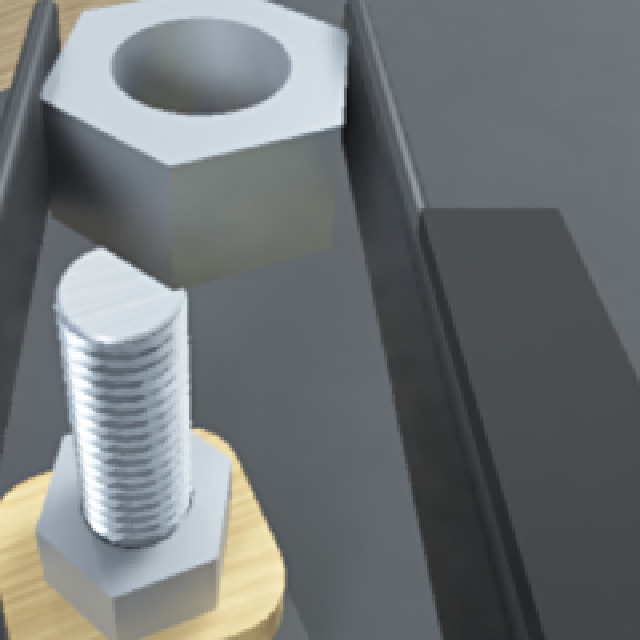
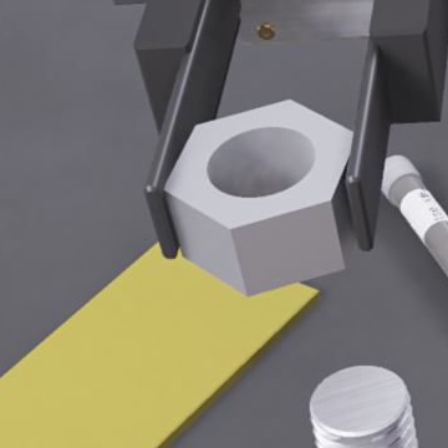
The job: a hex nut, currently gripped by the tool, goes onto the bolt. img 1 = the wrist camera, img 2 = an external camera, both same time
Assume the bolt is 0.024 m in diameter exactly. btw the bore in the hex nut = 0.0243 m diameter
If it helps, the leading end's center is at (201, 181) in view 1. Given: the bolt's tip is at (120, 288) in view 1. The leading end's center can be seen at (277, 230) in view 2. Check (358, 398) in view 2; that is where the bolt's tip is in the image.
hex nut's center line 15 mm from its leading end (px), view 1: (200, 96)
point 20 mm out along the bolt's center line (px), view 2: (346, 335)
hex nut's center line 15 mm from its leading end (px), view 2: (265, 180)
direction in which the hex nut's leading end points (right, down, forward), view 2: [0.11, 0.76, 0.64]
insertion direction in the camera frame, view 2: [0.11, 0.78, 0.61]
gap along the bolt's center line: 38.9 mm
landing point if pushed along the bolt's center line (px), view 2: (304, 354)
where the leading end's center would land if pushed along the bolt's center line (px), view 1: (203, 357)
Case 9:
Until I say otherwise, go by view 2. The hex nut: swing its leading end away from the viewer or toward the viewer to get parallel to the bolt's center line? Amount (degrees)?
2 degrees toward
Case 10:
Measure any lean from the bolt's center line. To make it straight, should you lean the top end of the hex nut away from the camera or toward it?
away
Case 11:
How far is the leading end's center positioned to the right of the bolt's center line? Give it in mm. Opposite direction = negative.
-10.5
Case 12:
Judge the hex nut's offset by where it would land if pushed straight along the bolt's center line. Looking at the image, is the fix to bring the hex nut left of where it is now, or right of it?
The fix is to bring it right.
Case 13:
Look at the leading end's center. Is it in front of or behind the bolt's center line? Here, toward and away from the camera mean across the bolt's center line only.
behind
